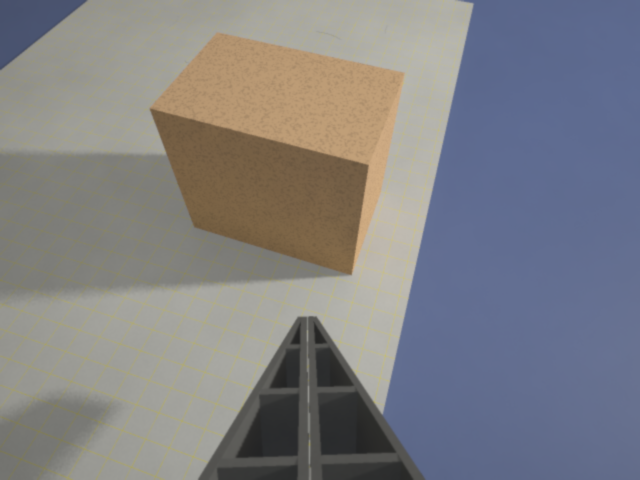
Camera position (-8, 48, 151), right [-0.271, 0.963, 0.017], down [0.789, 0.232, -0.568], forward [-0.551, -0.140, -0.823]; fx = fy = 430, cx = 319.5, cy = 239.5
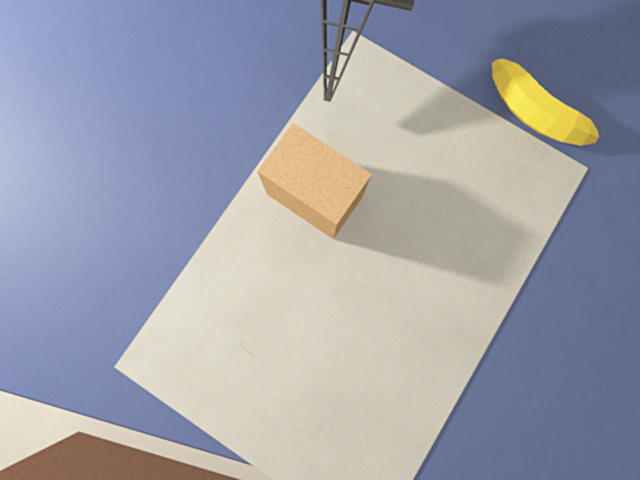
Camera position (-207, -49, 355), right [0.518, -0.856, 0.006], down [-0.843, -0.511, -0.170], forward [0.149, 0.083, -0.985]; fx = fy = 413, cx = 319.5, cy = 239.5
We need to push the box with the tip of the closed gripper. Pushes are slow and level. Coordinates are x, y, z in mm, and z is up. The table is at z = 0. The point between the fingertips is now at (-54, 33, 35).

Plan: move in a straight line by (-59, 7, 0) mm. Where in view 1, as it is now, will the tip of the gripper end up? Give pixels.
(374, 186)

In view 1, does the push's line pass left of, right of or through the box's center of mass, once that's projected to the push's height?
Right of it

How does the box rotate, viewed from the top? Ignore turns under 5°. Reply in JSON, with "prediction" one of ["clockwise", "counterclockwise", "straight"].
{"prediction": "counterclockwise"}
